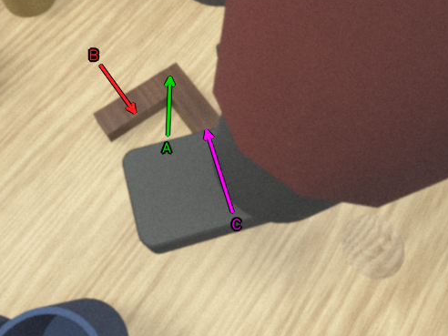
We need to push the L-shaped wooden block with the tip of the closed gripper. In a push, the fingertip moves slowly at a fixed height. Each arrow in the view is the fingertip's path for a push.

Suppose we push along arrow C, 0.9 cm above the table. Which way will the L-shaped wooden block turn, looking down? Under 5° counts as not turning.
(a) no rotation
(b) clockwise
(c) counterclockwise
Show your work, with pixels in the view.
The push goes from (232, 211) to (206, 131).
In the view, it goes mostly up.
The center of mass is at (171, 112).
The push's line passes right of the center of mass.
Pushing up, right of the center of mass, turns it counterclockwise.
Answer: c
